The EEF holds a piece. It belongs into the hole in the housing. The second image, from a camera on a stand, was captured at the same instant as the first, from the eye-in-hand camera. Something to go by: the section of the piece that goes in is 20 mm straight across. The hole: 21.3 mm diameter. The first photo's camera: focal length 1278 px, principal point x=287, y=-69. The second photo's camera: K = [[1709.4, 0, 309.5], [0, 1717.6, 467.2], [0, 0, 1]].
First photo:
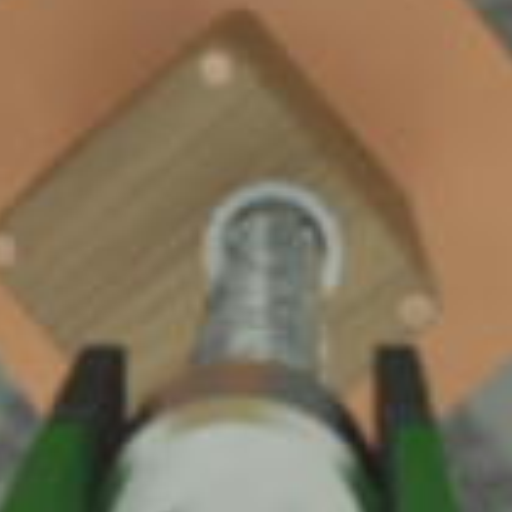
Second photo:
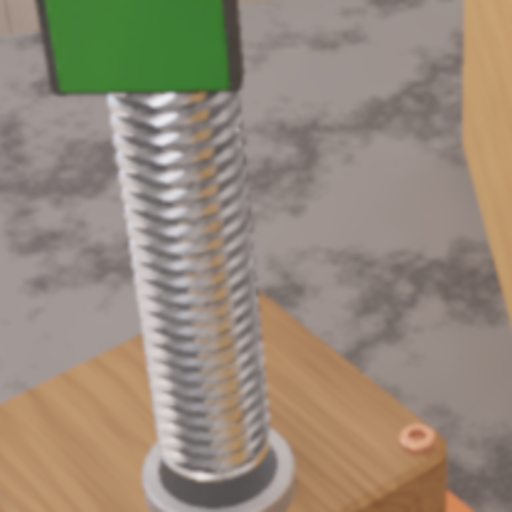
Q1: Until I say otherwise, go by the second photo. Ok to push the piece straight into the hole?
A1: Yes. It's lined up and straight, so guide it straight in.

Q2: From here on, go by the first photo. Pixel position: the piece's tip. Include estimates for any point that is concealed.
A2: x=272, y=259

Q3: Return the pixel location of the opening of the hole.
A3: x=272, y=252

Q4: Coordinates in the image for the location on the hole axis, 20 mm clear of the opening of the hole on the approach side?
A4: x=269, y=283

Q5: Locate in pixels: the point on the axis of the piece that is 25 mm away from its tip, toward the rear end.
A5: x=267, y=300

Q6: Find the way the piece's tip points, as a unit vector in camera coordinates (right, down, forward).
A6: [0.02, -0.02, 1.00]

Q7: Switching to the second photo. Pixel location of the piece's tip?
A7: x=215, y=445

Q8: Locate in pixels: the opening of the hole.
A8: x=218, y=466

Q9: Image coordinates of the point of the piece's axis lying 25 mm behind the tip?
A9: x=202, y=333

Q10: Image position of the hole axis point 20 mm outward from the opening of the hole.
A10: x=207, y=379

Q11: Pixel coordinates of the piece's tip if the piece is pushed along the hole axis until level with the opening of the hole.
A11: x=218, y=466

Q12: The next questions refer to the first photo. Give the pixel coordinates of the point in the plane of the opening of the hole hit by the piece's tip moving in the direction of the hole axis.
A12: x=272, y=252
